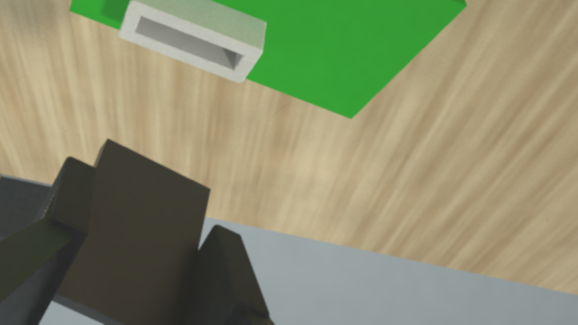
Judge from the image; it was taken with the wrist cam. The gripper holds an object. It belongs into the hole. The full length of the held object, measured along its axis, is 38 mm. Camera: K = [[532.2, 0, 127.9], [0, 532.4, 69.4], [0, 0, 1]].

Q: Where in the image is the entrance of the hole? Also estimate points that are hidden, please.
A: (187, 44)
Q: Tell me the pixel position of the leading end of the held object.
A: (155, 167)
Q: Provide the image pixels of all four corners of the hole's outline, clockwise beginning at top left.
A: (140, 16), (243, 55), (233, 71), (134, 33)
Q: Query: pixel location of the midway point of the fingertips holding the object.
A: (131, 240)
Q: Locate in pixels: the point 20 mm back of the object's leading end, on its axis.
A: (133, 241)
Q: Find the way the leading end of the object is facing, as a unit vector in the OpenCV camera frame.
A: [0.28, -0.69, 0.67]
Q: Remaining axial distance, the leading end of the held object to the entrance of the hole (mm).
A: 34.8 mm
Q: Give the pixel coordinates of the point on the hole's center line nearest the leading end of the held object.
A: (161, 143)
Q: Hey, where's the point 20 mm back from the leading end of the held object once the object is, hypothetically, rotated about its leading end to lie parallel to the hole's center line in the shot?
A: (135, 241)
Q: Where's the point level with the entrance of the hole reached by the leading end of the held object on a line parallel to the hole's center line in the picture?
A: (181, 69)
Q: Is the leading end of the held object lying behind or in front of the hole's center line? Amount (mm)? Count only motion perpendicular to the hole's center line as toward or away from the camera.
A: behind, 10.5 mm
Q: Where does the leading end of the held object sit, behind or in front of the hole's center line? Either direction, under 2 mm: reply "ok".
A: behind
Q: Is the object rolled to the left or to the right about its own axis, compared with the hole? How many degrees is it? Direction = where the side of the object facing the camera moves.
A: right, 8°
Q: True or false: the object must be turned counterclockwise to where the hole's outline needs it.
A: True
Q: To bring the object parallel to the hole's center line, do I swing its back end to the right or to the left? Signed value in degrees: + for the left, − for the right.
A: -1
